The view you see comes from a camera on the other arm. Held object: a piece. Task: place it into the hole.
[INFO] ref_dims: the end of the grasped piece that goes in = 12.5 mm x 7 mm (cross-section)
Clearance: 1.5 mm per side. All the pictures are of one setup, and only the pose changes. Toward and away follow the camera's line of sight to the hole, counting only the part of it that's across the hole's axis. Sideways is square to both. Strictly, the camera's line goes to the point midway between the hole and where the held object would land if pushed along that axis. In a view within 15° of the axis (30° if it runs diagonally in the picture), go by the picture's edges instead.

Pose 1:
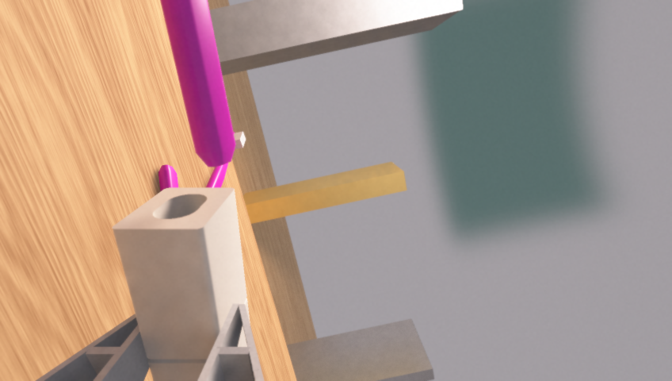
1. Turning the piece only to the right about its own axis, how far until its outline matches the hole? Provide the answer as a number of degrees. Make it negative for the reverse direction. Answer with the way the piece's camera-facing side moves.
12
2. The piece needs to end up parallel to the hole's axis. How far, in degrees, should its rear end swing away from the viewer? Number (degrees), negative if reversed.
-7
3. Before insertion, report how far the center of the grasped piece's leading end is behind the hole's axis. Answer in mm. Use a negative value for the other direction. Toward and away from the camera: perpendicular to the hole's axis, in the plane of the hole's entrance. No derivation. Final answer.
4.9

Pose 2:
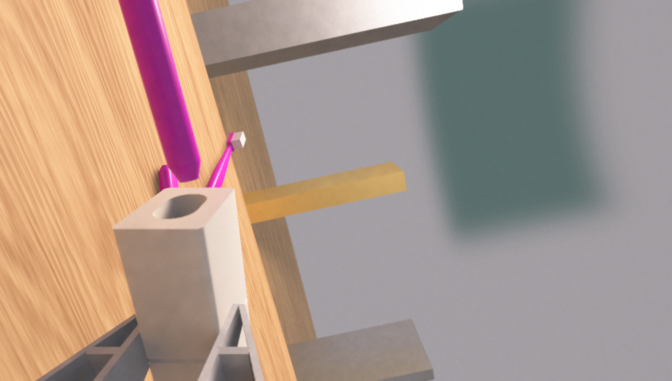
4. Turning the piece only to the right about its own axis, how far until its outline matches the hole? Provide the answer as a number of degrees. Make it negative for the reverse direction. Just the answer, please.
-27
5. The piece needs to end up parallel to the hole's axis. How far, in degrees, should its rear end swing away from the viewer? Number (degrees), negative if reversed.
-10
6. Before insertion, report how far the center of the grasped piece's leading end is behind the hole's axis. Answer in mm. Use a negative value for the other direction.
-2.7

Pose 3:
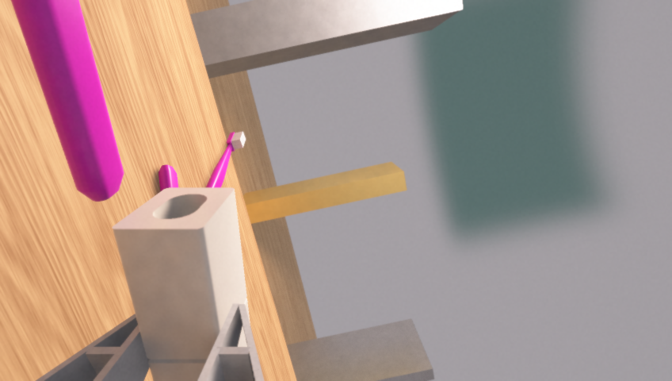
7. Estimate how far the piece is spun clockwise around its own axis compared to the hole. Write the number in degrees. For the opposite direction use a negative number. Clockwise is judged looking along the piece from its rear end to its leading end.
0
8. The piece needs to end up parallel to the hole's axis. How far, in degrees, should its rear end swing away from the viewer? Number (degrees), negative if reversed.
9
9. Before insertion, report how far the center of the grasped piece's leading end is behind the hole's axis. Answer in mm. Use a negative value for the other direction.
14.3

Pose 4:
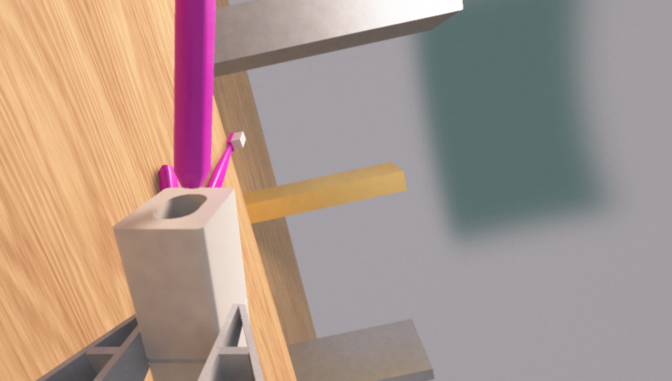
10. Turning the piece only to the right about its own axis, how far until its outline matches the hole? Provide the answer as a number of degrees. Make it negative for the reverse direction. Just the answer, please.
-6
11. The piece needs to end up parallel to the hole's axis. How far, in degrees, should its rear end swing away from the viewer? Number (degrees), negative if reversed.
-7
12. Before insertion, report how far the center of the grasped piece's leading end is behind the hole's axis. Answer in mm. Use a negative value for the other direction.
3.1

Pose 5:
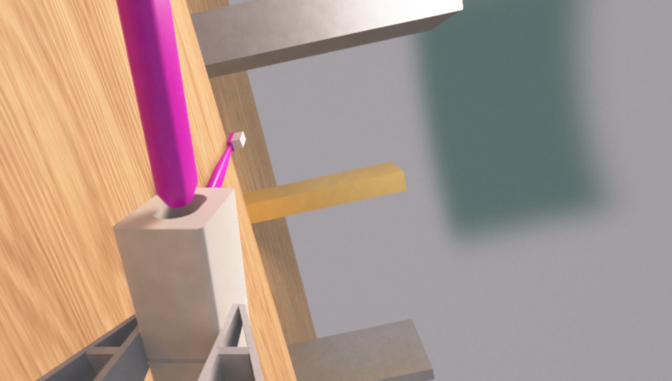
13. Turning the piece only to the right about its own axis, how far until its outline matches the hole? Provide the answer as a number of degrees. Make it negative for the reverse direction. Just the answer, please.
0
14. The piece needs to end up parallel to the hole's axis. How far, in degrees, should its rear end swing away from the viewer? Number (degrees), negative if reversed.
0
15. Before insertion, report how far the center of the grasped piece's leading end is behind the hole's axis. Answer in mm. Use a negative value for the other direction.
0.0

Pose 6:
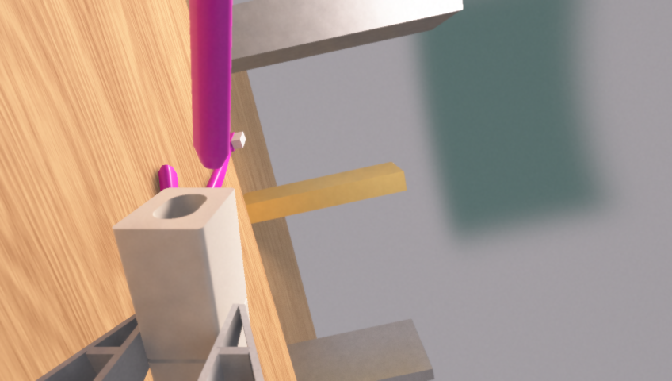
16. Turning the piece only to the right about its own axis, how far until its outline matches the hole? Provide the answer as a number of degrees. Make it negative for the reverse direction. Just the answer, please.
-34
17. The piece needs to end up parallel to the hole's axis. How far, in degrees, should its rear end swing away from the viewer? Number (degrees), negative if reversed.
6
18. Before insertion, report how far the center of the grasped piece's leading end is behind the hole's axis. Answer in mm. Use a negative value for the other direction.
2.1

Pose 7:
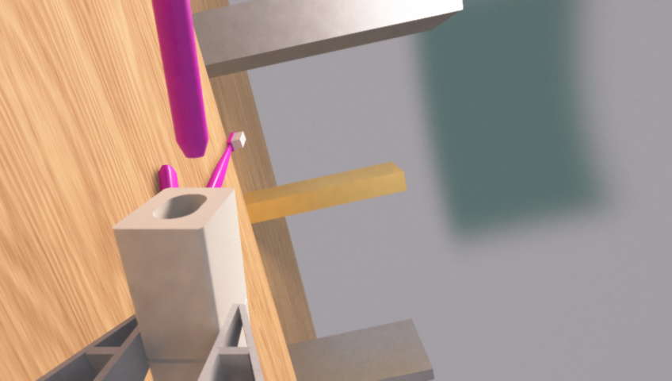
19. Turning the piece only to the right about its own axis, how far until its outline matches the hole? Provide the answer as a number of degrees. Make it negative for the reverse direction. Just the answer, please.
-23
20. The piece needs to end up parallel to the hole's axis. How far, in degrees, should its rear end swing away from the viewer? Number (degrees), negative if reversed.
0
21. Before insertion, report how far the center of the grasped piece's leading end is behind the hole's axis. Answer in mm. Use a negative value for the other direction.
1.1

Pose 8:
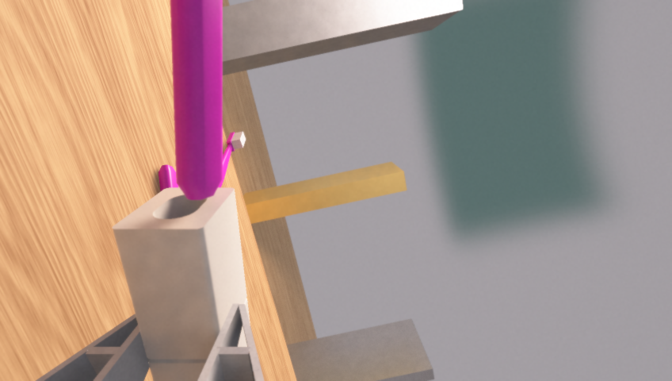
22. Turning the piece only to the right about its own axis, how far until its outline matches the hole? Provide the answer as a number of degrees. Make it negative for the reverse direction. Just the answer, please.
15
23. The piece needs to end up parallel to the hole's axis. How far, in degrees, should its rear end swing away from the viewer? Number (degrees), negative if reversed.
-5
